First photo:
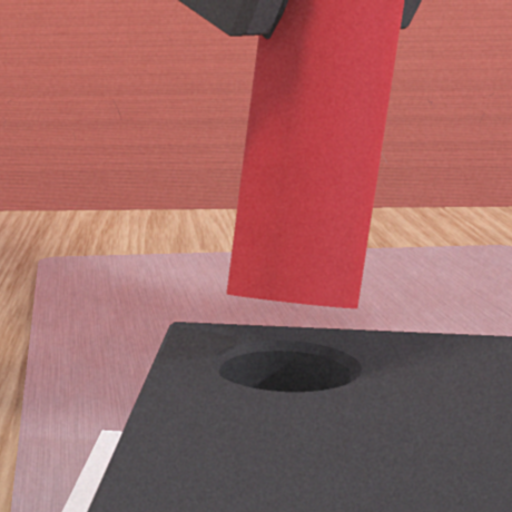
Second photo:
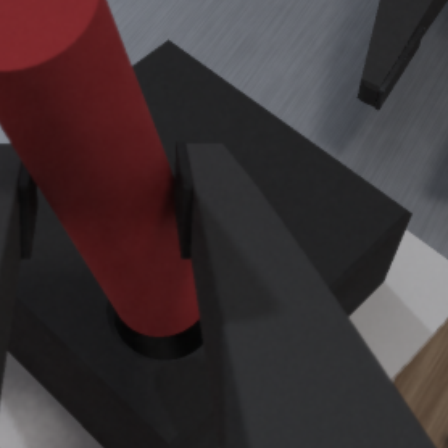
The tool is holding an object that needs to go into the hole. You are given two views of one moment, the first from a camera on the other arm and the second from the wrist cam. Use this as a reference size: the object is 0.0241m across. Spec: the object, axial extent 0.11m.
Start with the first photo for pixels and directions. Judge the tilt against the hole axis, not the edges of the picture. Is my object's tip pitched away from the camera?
No.
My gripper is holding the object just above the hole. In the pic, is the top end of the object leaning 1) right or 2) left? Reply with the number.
1
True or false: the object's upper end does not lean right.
false
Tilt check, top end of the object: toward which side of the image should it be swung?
Left
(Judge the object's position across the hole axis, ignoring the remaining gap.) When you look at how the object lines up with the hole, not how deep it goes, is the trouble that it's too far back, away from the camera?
Yes
